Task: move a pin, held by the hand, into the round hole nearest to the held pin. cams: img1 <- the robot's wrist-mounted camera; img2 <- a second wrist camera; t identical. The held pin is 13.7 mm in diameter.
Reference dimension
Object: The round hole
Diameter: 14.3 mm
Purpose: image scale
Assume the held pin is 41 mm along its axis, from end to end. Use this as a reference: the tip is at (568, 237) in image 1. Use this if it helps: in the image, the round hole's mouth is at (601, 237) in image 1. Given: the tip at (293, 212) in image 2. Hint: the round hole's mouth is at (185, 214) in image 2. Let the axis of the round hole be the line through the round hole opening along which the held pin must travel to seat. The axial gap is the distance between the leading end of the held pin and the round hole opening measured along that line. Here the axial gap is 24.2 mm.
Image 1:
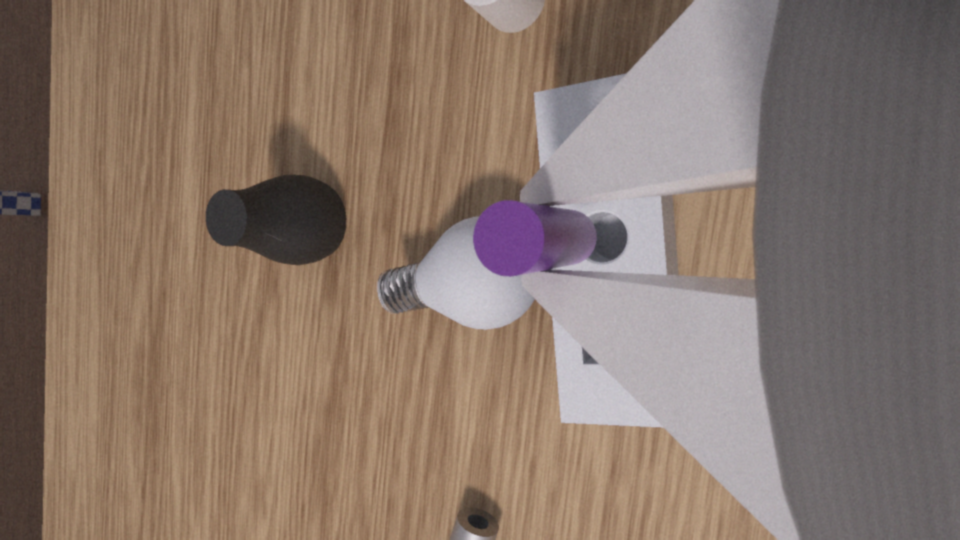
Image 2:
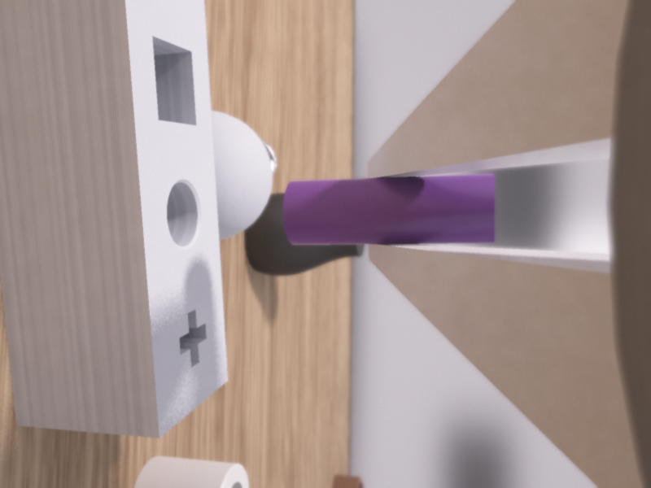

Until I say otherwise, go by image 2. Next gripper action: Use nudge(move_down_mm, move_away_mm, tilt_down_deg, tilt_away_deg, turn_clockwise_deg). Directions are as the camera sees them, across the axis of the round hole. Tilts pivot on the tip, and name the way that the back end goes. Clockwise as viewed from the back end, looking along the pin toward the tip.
nudge(-0.2, -2.9, 0, 0, 0)
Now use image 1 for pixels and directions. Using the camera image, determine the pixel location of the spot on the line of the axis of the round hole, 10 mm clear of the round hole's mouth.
(593, 237)
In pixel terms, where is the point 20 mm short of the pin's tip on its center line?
(543, 237)
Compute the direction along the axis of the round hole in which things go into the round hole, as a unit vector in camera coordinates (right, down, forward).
[0.41, -0.06, 0.91]
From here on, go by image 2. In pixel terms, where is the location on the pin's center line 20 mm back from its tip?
(386, 210)
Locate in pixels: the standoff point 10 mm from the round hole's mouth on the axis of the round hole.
(226, 213)
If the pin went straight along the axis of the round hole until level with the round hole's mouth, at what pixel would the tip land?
(191, 215)
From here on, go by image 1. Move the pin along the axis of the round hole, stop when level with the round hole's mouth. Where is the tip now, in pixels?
(591, 236)
